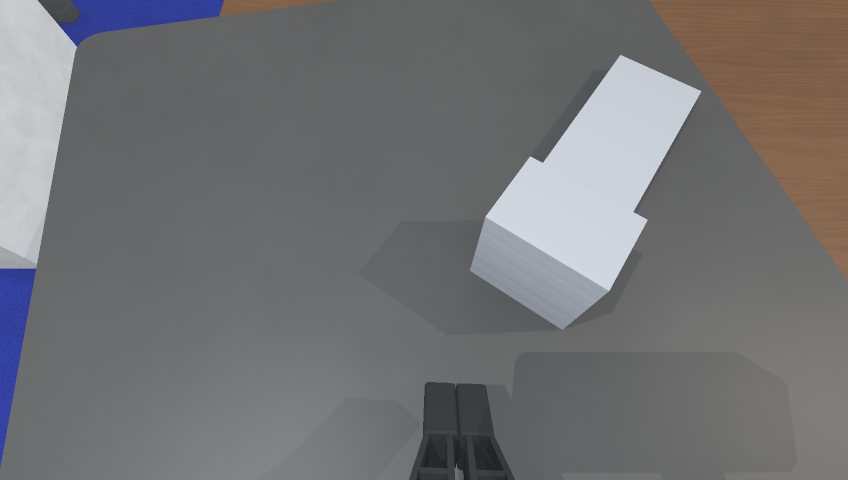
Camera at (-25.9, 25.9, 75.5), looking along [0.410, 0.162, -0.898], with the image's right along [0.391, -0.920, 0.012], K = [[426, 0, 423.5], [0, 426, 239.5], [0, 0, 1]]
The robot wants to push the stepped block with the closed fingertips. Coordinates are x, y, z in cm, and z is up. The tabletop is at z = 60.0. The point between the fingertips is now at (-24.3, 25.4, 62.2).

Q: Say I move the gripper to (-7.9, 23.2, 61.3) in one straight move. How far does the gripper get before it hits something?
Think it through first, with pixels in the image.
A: Path of the gripper's tip: (454, 399) to (625, 75)
Height above the table: 2.2 cm to 1.3 cm
After 3.9 cm, a finger hits the stepped block at (537, 279).
Answer: About 3.9 cm

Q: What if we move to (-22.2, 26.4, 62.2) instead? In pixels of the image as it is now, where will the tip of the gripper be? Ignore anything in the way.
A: (448, 323)

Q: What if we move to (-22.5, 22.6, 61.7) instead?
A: (558, 384)

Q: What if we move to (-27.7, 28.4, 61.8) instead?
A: (308, 478)

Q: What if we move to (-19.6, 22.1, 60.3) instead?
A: (580, 318)

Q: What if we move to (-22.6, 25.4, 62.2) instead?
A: (473, 346)
